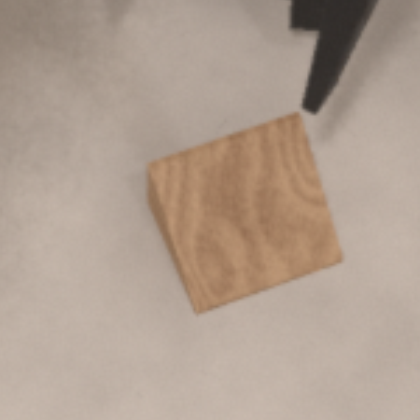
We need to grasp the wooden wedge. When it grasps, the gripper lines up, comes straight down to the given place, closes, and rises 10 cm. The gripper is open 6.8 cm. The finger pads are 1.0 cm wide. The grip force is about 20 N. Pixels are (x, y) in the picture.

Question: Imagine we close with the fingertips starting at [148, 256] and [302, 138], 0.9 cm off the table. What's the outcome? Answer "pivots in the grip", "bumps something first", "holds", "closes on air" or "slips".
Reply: holds
